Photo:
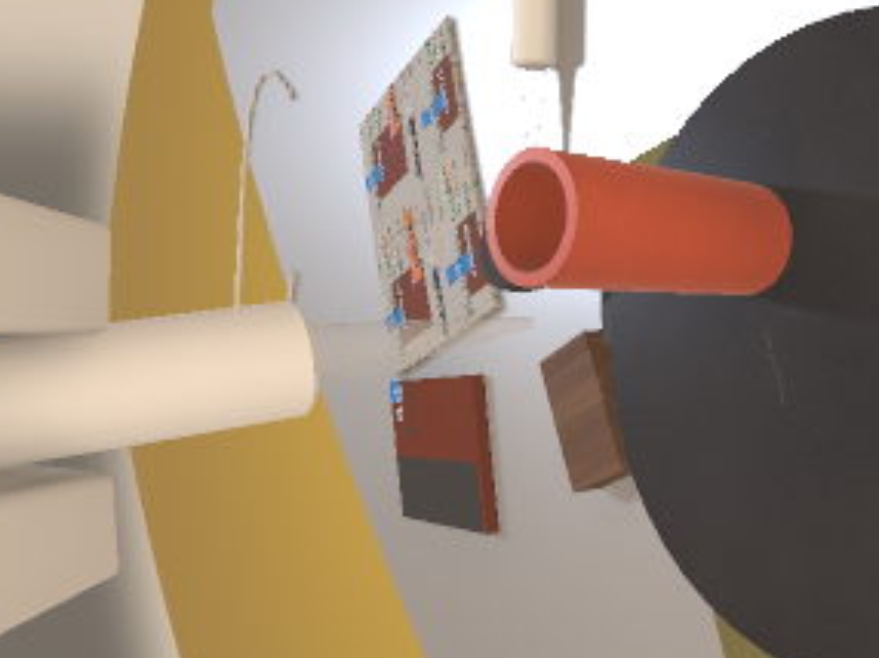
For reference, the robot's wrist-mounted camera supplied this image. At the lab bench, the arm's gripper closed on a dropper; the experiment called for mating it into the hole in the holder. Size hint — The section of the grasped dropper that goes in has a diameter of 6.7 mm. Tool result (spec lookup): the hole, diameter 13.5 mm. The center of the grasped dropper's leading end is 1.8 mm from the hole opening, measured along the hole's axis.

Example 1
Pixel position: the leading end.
(531, 321)
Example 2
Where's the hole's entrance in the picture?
(529, 216)
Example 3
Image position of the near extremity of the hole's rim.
(566, 216)
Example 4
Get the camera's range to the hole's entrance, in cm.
11.9 cm
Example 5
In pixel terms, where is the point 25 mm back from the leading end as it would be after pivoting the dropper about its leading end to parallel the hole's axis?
(342, 320)
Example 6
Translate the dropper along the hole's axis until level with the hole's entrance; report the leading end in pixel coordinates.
(542, 321)
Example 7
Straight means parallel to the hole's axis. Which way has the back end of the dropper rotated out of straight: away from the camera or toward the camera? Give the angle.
Away from the camera, 8°
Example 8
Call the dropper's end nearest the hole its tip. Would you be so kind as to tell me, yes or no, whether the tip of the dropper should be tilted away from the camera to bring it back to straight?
Yes
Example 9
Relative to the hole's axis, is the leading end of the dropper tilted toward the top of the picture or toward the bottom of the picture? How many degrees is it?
Up, 8 degrees
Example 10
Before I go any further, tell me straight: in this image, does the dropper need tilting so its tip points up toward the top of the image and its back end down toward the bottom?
No
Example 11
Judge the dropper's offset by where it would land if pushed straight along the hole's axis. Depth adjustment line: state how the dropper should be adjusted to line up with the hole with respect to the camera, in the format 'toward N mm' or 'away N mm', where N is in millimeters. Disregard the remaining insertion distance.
away 3.5 mm
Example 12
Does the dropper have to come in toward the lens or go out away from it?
out
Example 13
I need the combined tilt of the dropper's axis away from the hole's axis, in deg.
11 degrees
